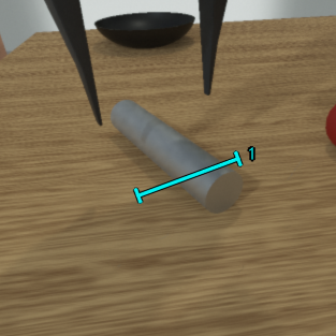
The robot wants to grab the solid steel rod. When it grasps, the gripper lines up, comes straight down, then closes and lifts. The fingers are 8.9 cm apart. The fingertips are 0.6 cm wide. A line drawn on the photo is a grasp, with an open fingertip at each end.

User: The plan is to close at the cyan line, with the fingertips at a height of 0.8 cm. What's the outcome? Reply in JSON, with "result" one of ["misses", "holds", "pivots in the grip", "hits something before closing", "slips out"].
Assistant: {"result": "pivots in the grip"}
